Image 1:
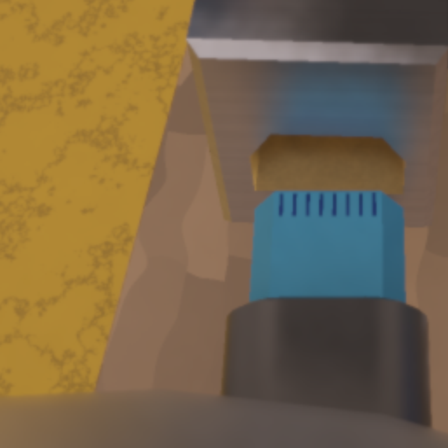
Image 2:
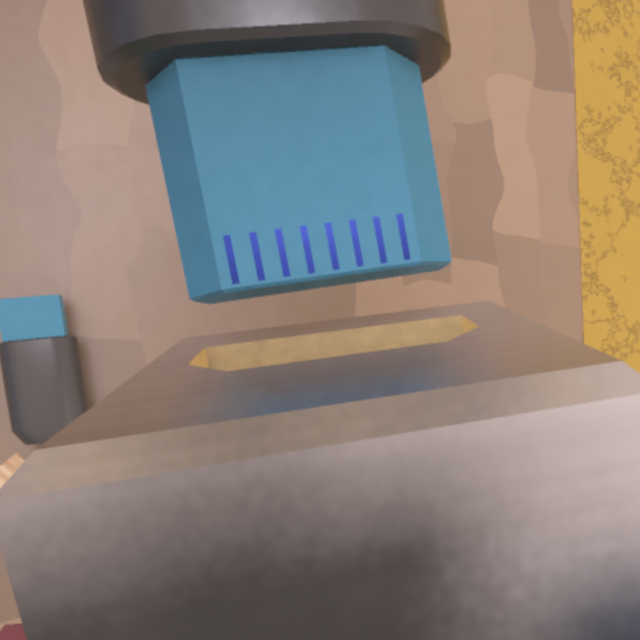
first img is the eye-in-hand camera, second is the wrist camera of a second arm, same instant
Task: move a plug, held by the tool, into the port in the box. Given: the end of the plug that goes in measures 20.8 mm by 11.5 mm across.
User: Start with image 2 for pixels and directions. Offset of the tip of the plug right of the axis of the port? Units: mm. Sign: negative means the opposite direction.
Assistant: 0
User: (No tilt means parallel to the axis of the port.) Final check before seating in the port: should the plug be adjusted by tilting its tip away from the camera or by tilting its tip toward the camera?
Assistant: It should be adjusted by tilting its tip 8° away from the camera.
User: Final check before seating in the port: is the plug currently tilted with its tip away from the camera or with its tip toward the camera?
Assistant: It is tilted with its tip 8° toward the camera.
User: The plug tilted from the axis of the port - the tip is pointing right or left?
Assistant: Right
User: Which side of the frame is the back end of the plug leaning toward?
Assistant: Left
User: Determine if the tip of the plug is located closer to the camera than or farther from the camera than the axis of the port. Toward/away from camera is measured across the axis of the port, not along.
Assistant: Farther
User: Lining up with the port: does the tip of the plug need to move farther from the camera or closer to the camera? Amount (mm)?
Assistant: Closer, 5 mm
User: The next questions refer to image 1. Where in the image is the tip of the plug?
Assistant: (329, 211)
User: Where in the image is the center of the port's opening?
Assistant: (327, 165)
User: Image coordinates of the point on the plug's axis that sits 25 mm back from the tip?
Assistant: (326, 381)
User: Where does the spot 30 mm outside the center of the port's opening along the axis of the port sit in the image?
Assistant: (313, 357)
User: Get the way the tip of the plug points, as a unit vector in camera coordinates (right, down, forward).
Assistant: [-0.01, -0.88, 0.47]
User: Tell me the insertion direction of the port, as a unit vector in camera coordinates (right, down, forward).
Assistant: [0.02, -0.81, 0.58]
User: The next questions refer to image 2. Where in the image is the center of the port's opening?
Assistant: (340, 341)
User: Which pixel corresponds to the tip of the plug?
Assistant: (327, 283)
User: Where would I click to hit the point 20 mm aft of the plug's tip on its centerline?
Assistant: (280, 33)
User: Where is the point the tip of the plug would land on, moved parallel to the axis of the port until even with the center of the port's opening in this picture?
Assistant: (334, 333)
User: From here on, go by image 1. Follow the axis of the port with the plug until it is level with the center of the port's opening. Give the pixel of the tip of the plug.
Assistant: (331, 187)
